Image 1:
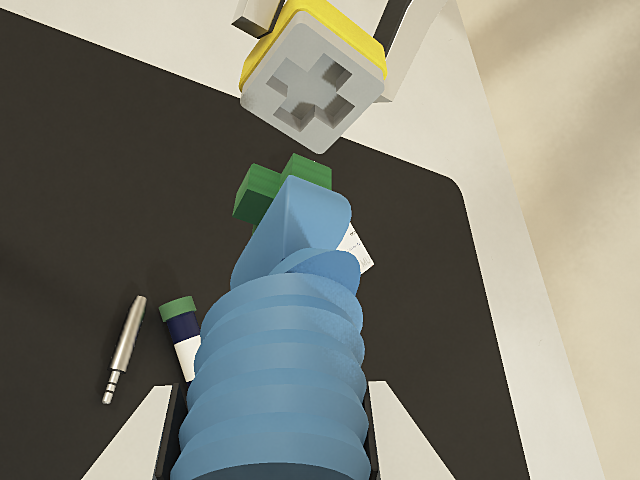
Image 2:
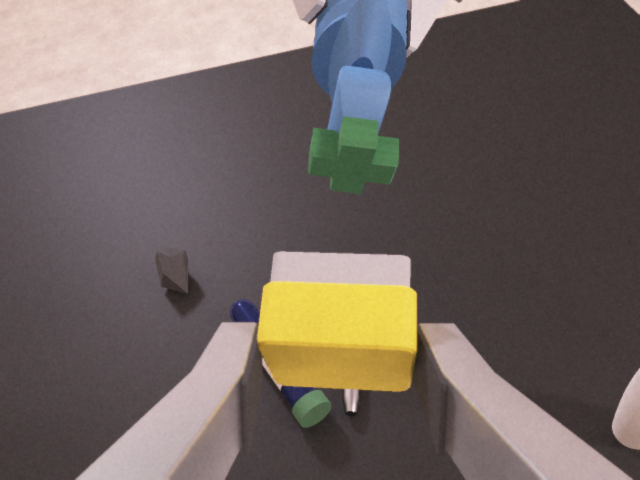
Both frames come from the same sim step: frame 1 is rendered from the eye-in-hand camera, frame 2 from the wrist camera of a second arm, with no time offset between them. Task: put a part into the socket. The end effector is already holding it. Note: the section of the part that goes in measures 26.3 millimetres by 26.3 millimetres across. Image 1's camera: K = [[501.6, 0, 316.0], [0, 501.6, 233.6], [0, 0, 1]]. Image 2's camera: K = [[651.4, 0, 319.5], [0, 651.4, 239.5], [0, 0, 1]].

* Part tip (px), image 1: [290, 193]
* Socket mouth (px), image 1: [311, 95]
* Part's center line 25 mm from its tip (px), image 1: [285, 265]
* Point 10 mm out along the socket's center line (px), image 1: [310, 113]
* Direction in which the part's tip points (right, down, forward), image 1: [0.02, -0.72, 0.69]
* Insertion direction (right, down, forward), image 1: [0.02, -0.72, 0.69]
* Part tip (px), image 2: [352, 171]
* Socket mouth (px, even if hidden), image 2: [343, 281]
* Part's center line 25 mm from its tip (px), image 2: [355, 105]
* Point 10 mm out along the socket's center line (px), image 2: [345, 248]
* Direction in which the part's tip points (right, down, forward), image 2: [-0.07, 0.89, -0.46]
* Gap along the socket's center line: 39.9 mm
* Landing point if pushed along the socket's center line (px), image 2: [345, 292]
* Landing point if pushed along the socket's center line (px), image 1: [297, 110]
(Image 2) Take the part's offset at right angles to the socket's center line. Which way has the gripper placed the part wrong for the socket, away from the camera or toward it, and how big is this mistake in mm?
Away from the camera, 7.1 mm.
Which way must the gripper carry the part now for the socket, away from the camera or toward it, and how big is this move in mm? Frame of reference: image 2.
Toward the camera, 7.1 mm.
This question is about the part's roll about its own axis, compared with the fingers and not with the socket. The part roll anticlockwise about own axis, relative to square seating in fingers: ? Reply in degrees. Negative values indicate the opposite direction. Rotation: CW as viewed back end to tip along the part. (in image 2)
-26
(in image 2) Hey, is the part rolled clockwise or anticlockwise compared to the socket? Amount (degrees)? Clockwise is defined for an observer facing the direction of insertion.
Anticlockwise, 11°
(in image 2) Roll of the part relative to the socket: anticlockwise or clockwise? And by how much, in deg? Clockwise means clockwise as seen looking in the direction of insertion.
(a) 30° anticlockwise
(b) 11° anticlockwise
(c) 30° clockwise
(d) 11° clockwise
b
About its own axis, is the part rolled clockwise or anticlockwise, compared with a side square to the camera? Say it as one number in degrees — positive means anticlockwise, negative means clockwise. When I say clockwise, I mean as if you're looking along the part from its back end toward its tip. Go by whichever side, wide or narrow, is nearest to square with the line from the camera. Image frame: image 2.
7
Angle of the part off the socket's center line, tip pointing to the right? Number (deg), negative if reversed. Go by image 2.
0
